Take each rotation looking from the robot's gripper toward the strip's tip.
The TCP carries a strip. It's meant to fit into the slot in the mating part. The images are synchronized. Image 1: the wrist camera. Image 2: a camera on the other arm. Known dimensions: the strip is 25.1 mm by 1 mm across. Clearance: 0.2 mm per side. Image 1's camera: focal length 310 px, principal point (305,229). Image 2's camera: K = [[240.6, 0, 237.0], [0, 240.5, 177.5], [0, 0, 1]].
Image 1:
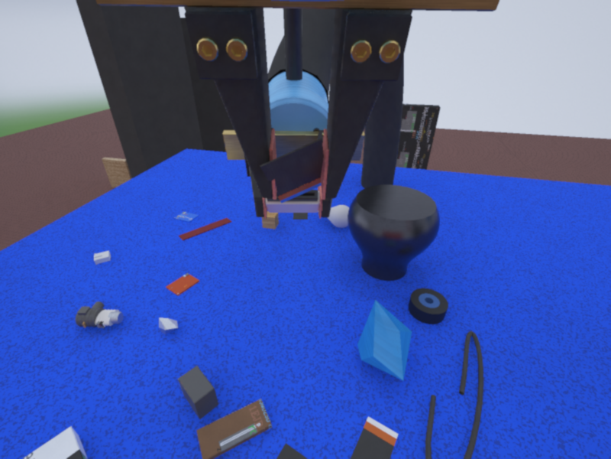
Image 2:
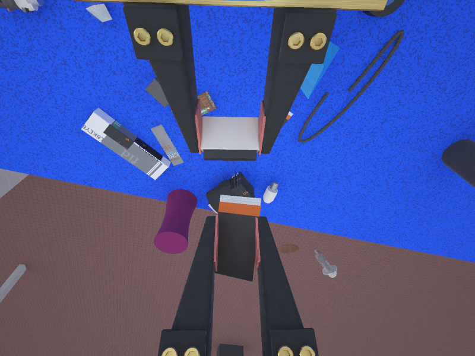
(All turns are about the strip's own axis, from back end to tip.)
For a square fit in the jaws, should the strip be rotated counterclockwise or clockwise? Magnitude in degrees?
Clockwise, 23°
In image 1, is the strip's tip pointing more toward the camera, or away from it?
Away
